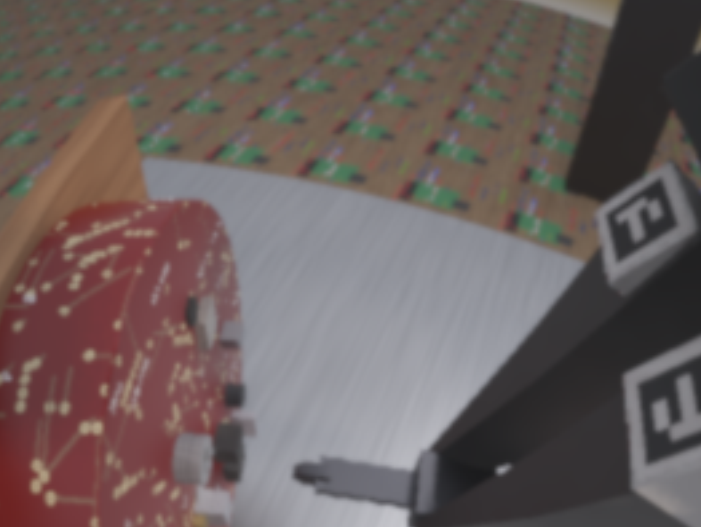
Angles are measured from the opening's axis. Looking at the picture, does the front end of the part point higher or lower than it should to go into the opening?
higher

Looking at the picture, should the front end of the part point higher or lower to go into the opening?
lower

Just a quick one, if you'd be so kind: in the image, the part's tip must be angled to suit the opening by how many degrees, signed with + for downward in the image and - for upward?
+3°
